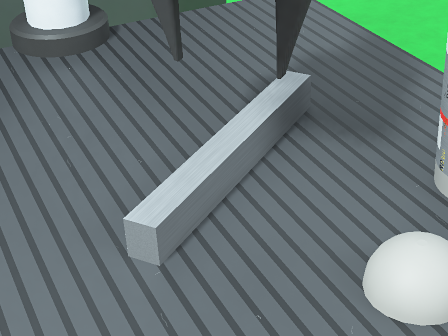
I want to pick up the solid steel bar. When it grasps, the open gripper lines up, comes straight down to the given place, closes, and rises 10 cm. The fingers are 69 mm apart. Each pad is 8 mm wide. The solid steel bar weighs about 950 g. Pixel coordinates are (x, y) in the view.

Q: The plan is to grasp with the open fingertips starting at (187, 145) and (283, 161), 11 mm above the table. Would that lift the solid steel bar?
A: Yes.
